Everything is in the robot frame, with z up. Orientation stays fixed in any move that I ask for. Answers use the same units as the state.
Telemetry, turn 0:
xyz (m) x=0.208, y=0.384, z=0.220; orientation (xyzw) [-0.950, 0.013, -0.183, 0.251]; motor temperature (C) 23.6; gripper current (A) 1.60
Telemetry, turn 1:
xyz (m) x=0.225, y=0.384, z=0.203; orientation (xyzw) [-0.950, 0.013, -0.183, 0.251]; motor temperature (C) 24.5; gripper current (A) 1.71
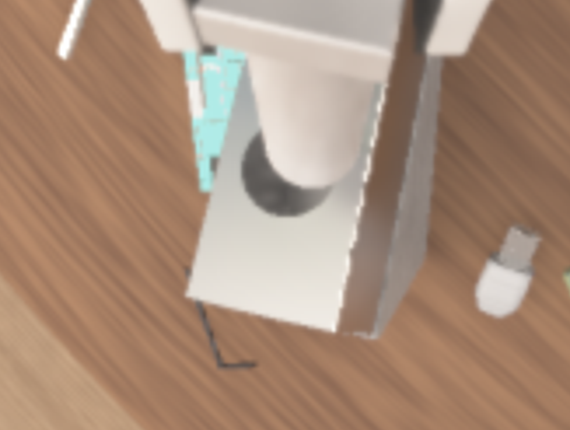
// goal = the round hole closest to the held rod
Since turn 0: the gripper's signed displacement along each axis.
x=0.017, y=0.000, z=-0.017
